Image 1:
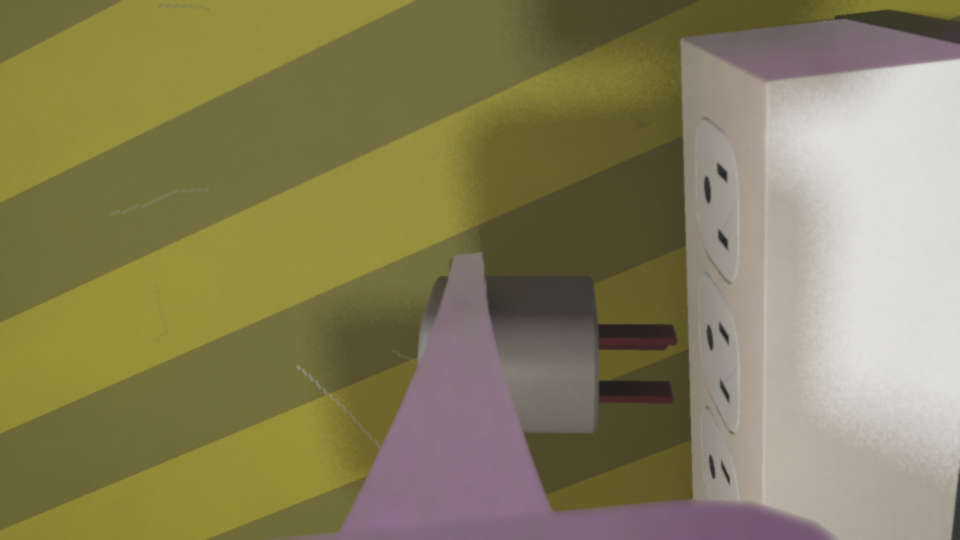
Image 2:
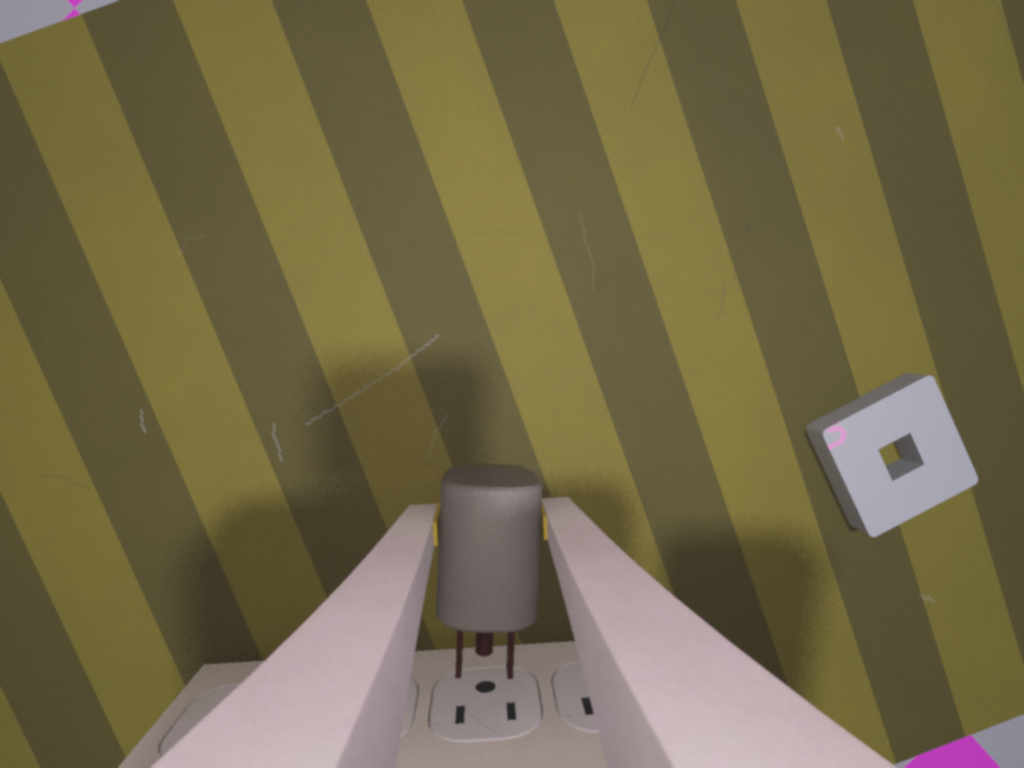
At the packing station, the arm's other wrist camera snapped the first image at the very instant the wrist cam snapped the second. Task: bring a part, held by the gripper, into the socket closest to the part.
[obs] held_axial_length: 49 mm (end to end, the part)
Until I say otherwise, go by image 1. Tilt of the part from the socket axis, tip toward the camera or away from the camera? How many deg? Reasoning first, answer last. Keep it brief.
If it were straight, the part would be seen about 80° from end-on
It's seen about 82° from end-on
Its tail end leans 82 - 80 = 2° away from the camera, so its tip points toward the camera
Answer: Toward, 2°

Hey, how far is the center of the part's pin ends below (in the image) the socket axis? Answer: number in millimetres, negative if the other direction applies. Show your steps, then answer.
Tip at [670, 351], socket at [717, 350]
Gap along the axis ≈ 9.0 mm
Pushed straight in, it lands at [715, 347]
Its miss has a component of 3.3 px up in the image
Scale that way ≈ 5.01 px/mm
Offset = 3.3 / 5.01 = 0.7 mm
Answer: -0.7

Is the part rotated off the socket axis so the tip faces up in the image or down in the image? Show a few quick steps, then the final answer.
Tip at [670, 351]
30 mm back along its center line: [522, 350]
If it were straight, that would be at [523, 366]
The difference has a component of 16.3 px up in the image
At about 4.92 px/mm, that's 16.3 / 4.92 = 3.3 mm
Its tail end leans asin(3.3 / 30) = 6° that way, so its tip points down in the image
Answer: Down
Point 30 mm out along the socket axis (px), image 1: [567, 365]
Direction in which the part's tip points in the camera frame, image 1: [1.00, 0.00, -0.09]
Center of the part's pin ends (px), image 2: [484, 663]
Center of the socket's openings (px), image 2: [485, 700]
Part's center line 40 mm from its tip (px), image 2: [490, 509]
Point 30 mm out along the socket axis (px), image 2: [480, 587]
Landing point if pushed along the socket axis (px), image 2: [485, 696]
